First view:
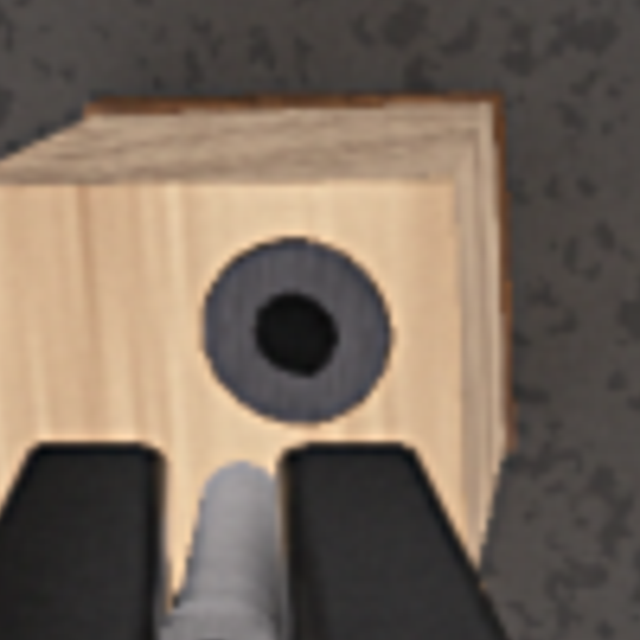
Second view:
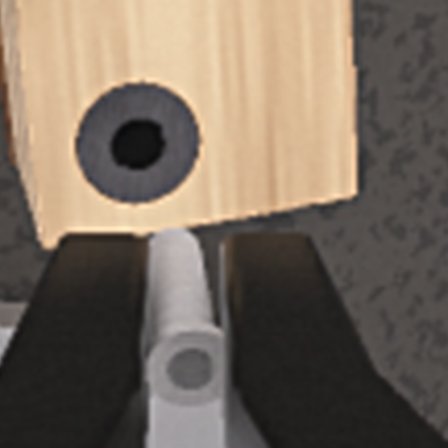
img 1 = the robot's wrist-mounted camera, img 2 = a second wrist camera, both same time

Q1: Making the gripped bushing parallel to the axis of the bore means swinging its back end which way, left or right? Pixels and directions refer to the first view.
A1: Left
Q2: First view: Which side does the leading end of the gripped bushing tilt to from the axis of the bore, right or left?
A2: Left
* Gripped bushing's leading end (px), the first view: (241,498)
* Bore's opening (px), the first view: (293,335)
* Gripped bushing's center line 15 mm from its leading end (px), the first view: (228,586)
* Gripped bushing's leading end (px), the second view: (173,251)
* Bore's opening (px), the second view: (139,146)
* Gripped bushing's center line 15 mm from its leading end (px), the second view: (182,311)
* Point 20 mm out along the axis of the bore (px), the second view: (170,189)
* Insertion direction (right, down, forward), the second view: [-0.27, -0.14, 0.95]
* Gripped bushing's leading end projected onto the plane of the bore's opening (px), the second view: (109,147)
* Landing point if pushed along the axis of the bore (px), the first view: (339,339)
